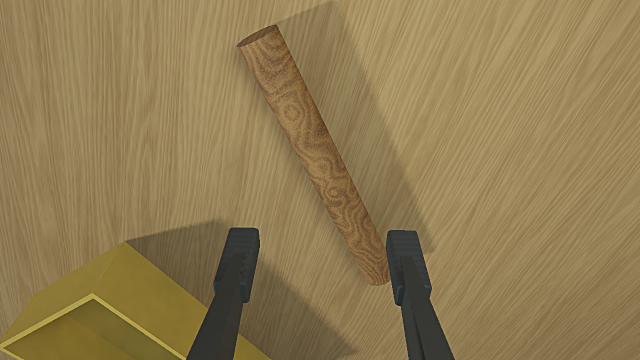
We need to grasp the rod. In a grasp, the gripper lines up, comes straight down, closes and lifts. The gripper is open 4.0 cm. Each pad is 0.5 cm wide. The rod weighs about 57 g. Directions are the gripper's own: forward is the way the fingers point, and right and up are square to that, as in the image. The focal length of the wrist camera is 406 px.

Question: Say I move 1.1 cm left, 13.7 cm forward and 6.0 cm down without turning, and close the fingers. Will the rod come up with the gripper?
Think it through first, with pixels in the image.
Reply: Open fingertips: [277, 166] and [336, 166]
Their height above the table: 0.4 cm
Way in: a finger hits the rod at [338, 187].
Answer: No.
